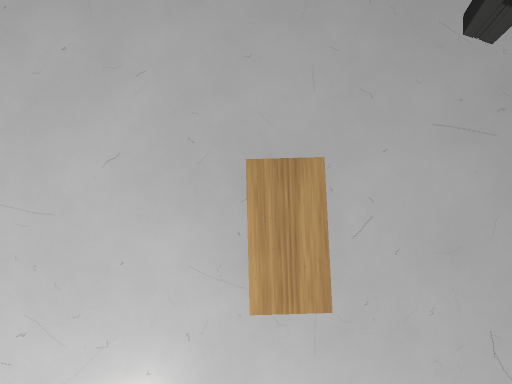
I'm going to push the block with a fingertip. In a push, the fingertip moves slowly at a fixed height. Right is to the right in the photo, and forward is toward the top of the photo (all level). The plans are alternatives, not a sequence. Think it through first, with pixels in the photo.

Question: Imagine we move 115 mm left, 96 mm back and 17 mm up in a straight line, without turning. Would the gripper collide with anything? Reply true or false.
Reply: Path of the gripper's tip: (477, 29) to (227, 237)
Height above the table: 48 mm to 66 mm
Nothing is in the way.
Answer: false

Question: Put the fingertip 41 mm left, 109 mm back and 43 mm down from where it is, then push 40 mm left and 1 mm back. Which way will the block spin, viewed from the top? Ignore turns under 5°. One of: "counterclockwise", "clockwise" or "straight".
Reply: Center of mass: (285, 233)
Path: (366, 257) to (295, 259)
Looking along the push, its line passes 15 mm left of the center of mass.
Pushing on the left turns it clockwise.
Answer: clockwise

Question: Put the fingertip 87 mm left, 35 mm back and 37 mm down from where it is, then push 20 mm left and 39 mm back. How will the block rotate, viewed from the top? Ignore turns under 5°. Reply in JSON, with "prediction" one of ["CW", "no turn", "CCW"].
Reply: Center of mass: (285, 233)
Path: (284, 127) to (248, 194)
Looking along the push, its line passes 28 mm right of the center of mass.
Pushing on the right turns it counterclockwise.
Answer: {"prediction": "CCW"}

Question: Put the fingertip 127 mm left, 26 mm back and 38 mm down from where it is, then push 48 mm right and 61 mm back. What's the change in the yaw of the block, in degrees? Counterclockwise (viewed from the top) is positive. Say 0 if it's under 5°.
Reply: Center of mass: (285, 233)
Path: (216, 111) to (301, 217)
Looking along the push, its line passes 12 mm left of the center of mass.
Pushing on the left turns it clockwise.
Answer: -19
